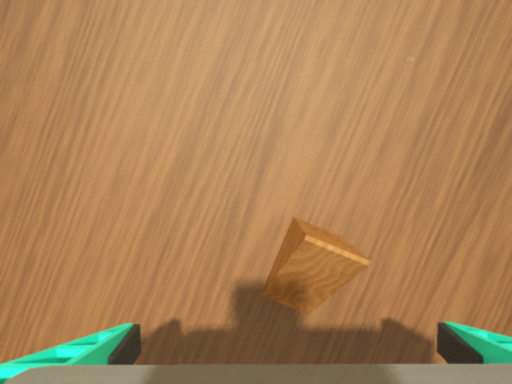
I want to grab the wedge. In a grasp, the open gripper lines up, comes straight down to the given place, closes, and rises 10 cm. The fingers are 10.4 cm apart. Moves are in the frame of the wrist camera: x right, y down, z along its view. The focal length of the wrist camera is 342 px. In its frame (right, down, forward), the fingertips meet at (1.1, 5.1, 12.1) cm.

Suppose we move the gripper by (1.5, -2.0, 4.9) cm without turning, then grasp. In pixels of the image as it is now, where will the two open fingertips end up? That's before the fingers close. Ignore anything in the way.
(203, 255) and (414, 254)

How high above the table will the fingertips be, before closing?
1.3 cm

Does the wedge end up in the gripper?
Yes.
